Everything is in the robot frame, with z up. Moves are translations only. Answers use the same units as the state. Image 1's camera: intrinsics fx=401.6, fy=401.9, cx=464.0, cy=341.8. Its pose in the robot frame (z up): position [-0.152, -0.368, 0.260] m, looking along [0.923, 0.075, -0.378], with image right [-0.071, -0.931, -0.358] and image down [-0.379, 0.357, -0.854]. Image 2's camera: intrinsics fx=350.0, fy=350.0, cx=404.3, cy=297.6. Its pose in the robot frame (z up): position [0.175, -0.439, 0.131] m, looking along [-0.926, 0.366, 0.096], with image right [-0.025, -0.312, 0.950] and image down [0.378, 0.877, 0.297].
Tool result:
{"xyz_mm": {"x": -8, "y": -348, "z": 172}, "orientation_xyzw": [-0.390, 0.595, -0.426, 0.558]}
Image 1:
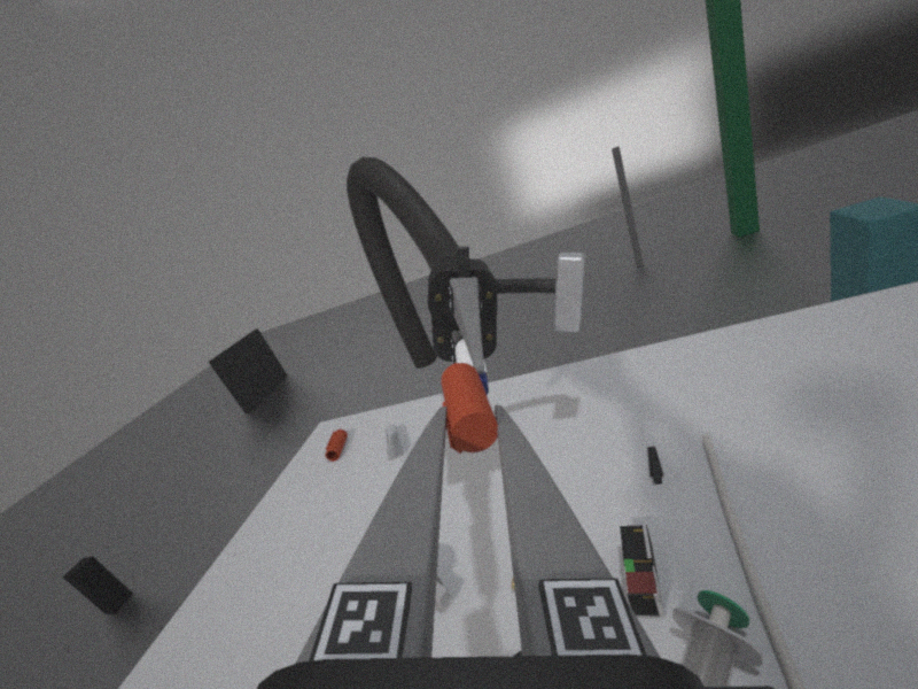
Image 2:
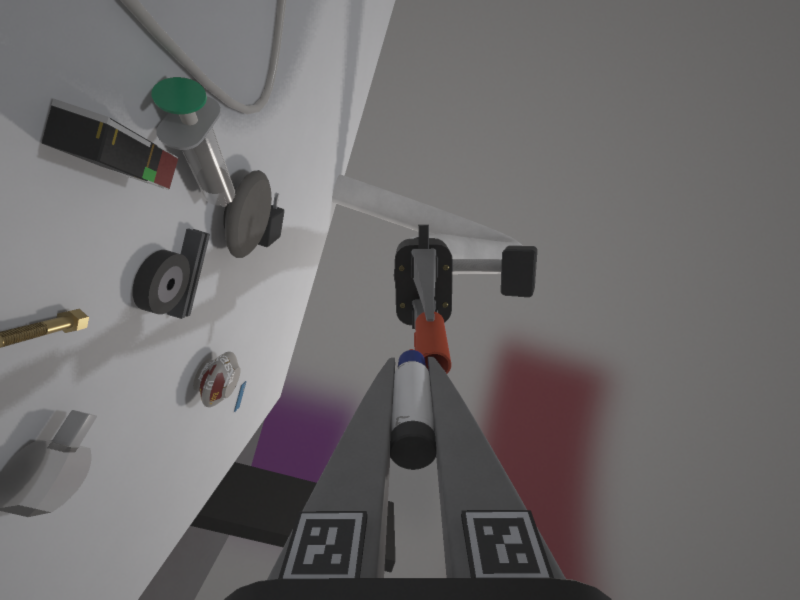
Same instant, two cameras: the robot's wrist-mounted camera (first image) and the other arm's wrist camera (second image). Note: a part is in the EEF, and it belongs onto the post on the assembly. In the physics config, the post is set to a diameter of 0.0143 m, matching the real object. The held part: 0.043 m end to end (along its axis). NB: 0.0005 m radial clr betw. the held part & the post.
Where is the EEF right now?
{"x": -8, "y": -348, "z": 172}
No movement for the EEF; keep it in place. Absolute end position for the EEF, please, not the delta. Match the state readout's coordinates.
{"x": -8, "y": -348, "z": 172}
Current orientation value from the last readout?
[-0.390, 0.595, -0.426, 0.558]
